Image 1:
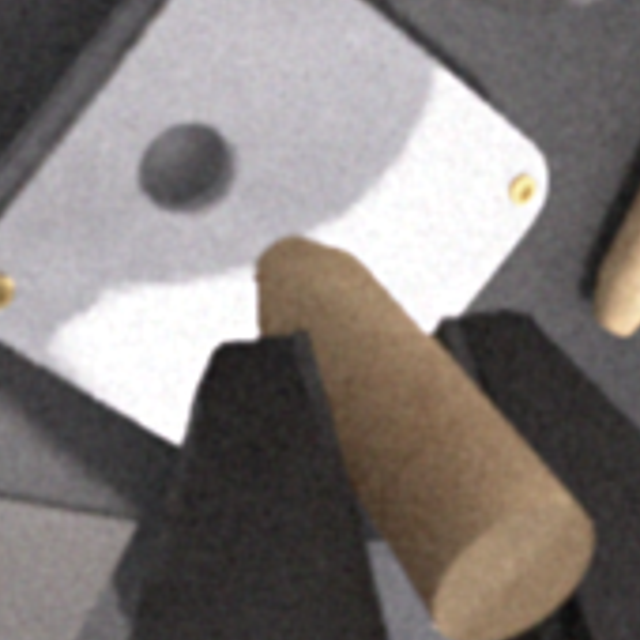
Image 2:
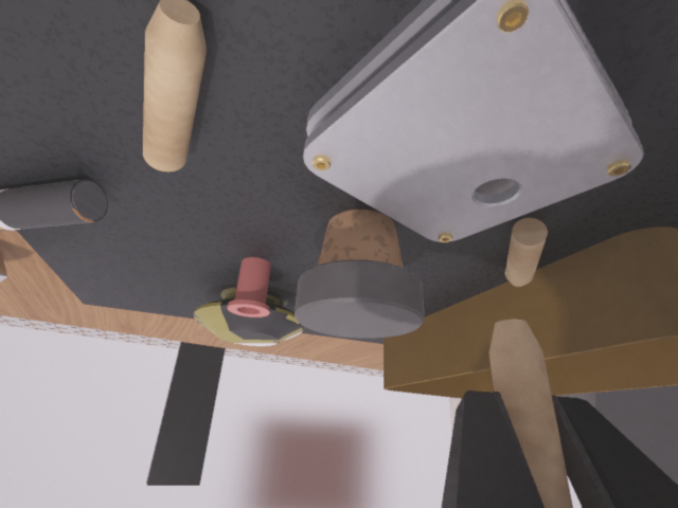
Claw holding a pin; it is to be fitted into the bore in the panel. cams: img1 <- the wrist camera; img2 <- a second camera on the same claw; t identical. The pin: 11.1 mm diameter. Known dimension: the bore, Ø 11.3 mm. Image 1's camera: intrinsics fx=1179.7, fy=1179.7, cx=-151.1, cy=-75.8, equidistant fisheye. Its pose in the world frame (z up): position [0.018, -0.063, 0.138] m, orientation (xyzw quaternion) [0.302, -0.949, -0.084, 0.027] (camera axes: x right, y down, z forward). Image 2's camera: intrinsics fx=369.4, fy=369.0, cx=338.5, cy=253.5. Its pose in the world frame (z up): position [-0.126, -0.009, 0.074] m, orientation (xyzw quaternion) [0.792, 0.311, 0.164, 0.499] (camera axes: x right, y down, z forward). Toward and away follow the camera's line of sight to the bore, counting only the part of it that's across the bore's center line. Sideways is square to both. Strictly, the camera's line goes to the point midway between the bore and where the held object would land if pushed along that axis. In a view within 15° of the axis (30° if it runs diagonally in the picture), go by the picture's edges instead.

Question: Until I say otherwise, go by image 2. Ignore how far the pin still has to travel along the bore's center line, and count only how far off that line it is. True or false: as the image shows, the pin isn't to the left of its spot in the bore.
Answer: False
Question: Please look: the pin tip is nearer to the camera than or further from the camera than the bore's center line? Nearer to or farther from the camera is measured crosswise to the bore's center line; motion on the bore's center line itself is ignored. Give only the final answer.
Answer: further
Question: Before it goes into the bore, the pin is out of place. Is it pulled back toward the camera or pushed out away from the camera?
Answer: Pushed out
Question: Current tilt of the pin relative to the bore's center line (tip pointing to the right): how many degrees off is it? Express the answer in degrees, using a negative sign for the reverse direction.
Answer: 0
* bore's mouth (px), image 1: (188, 171)
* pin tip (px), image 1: (288, 269)
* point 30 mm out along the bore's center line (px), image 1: (271, 287)
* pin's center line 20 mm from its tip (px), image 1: (373, 383)
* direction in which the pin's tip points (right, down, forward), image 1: [0.00, -0.17, 0.98]
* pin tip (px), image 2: (510, 323)
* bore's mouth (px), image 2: (496, 193)
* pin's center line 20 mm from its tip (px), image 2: (525, 416)
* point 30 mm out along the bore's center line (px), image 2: (514, 300)
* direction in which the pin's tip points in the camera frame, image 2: [0.05, -0.89, 0.45]
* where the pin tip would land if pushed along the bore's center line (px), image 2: (490, 202)
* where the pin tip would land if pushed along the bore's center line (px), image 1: (188, 138)
